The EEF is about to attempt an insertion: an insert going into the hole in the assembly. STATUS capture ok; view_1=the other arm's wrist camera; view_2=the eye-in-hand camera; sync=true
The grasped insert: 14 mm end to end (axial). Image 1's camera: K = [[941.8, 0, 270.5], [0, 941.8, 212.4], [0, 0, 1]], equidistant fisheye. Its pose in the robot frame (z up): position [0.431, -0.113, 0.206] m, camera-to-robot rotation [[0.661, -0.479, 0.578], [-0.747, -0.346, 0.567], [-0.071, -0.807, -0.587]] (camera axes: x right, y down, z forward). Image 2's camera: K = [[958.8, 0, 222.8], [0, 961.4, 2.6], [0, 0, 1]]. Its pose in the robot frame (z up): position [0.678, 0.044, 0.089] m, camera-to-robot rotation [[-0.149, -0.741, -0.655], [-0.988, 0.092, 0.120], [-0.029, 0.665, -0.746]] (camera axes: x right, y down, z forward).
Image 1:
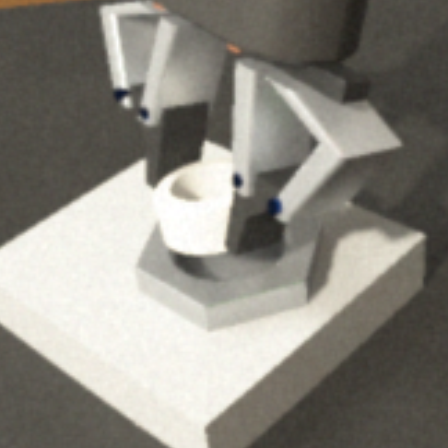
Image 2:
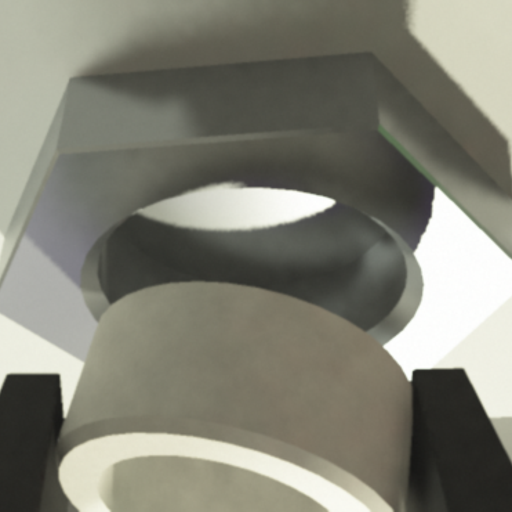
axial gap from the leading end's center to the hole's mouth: 8.2 mm
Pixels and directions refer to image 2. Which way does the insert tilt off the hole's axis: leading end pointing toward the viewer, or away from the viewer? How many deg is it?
1 deg away
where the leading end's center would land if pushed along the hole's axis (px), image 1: [222, 245]
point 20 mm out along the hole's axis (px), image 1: [222, 188]
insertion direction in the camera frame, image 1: [0.07, 0.81, 0.59]
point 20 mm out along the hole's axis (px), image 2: [249, 482]
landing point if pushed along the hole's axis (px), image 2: [250, 307]
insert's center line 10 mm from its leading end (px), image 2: [230, 472]
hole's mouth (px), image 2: [251, 294]
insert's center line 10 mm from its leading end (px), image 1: [212, 194]
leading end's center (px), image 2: [249, 377]
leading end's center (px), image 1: [219, 224]
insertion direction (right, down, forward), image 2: [0.03, -0.67, 0.75]
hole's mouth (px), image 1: [229, 241]
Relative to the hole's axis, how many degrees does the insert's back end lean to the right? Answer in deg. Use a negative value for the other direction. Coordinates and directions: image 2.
-11
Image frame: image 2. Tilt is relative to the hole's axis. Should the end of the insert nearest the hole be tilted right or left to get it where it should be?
left
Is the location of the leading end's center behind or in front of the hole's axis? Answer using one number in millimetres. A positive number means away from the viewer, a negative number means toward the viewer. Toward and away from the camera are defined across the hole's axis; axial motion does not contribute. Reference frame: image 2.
2.6
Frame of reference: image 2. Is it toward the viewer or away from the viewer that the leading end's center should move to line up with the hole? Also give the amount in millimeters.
2.6 mm toward
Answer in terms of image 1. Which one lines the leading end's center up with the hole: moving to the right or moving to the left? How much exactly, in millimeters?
2.2 mm right
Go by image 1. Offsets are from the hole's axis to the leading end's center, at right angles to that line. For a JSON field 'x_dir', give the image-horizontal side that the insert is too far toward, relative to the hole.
left
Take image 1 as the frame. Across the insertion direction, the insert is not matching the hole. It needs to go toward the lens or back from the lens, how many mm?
Back from the lens, 1.4 mm.
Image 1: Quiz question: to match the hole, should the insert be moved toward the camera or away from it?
Away from it
